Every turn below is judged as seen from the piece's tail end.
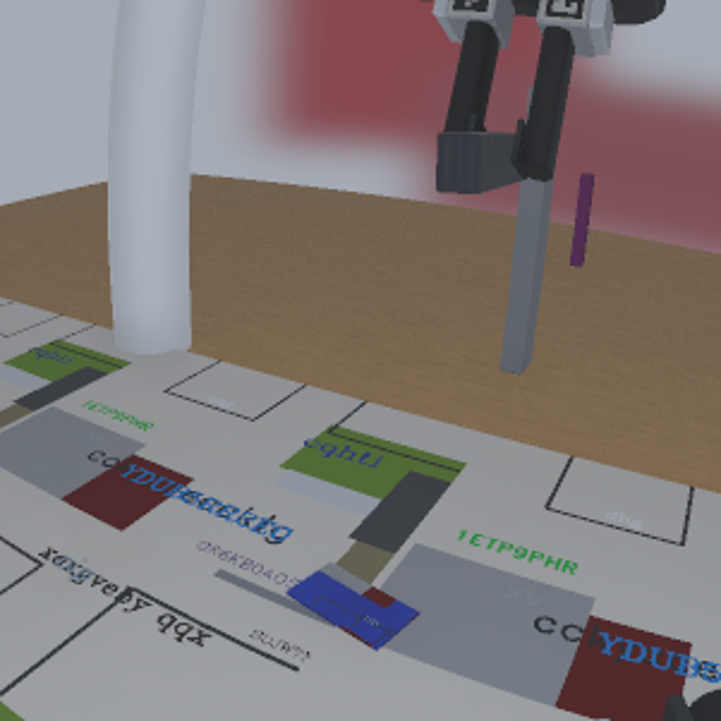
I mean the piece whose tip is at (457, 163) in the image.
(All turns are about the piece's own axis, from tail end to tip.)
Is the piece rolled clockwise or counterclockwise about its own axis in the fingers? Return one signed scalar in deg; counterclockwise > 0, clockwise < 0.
-5

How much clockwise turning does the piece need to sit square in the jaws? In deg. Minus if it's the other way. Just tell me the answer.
-5
